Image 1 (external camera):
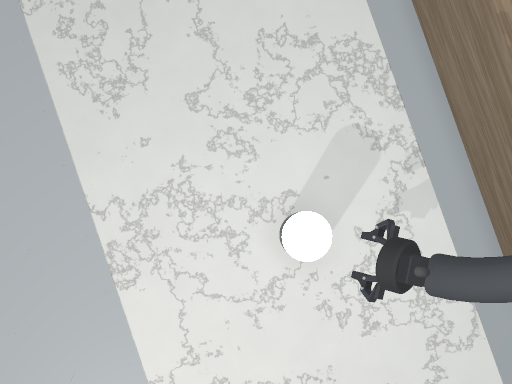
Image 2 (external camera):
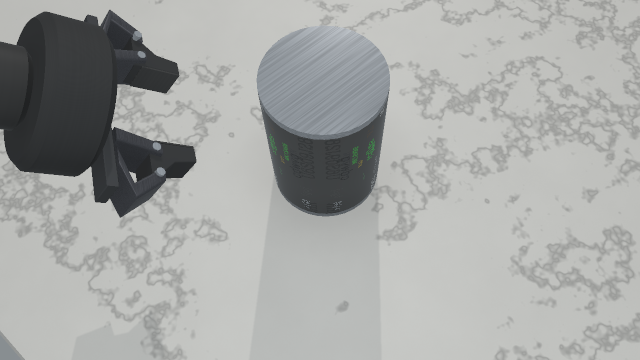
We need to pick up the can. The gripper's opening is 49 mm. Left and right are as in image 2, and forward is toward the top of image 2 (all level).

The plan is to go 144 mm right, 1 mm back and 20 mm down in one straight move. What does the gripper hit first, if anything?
The can
